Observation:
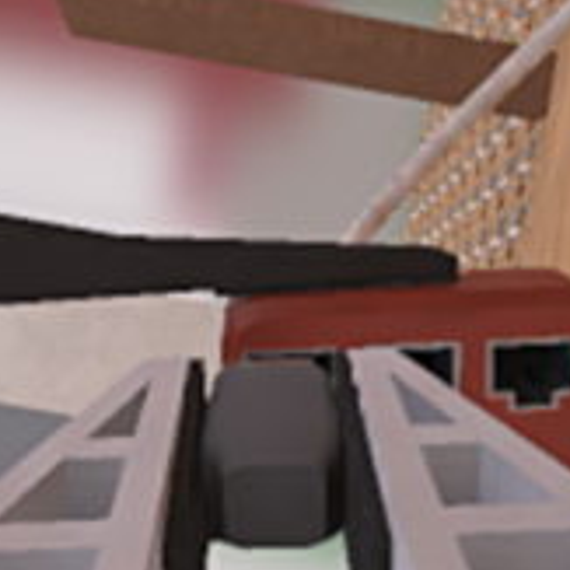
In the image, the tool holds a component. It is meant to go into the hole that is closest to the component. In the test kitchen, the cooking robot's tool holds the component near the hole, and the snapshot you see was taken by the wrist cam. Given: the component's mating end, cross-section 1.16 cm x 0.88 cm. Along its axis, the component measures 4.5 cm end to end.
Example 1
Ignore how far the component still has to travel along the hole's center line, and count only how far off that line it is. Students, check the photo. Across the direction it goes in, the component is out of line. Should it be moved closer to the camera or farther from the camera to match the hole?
Farther

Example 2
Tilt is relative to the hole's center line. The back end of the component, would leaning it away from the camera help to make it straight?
Yes

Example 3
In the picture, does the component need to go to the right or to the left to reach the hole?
It needs to go to the right.
